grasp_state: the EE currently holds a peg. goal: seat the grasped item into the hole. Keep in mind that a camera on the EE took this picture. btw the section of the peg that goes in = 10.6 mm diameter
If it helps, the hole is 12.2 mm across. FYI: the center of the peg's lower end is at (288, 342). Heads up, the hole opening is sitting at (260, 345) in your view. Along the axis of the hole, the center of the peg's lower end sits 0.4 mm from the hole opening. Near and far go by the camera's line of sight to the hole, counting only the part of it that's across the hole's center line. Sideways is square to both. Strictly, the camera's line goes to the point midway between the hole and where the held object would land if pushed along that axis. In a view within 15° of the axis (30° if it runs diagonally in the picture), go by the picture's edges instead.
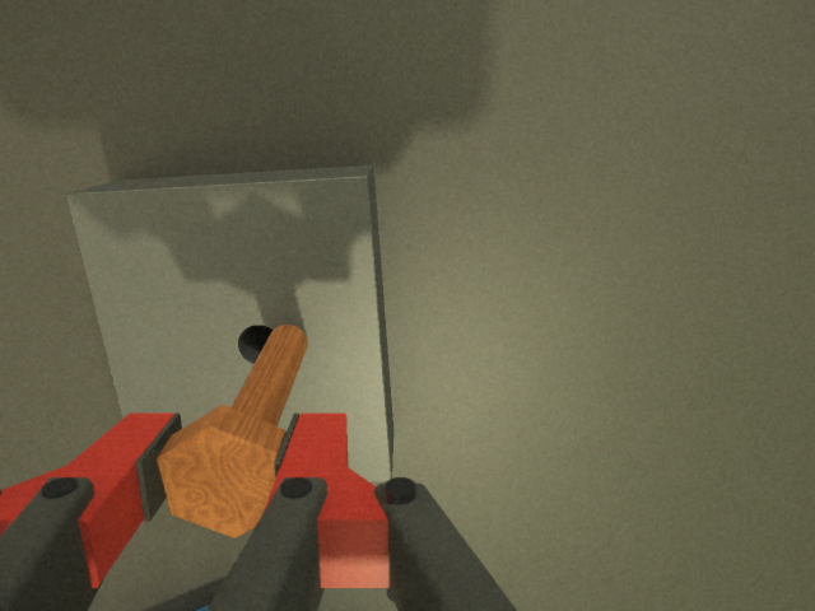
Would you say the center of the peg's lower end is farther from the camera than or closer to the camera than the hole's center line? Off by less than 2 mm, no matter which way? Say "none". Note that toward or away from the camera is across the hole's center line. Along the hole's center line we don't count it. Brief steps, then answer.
Tip at (288, 342), hole at (260, 345)
Gap along the axis ≈ 0.4 mm
Pushed straight in, it lands at (288, 341)
Its miss has a component of 16.7 px closer to the camera
Scale that way ≈ 3.29 px/mm
Offset = 16.7 / 3.29 = 5.1 mm
Answer: Closer
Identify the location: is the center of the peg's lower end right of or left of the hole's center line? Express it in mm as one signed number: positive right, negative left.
6.3
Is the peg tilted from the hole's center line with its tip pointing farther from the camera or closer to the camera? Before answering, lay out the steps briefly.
If it were straight, the peg would be seen about 26° from end-on
It's seen about 28° from end-on
Its rear end leans 28 - 26 = 2° farther from the camera, so its tip points closer to the camera
Answer: Closer
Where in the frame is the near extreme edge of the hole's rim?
(269, 327)
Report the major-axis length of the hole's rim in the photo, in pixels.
45 px
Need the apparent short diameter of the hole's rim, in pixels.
40 px
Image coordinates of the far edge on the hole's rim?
(250, 362)
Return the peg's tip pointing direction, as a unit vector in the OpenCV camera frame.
[0.01, -0.37, 0.93]
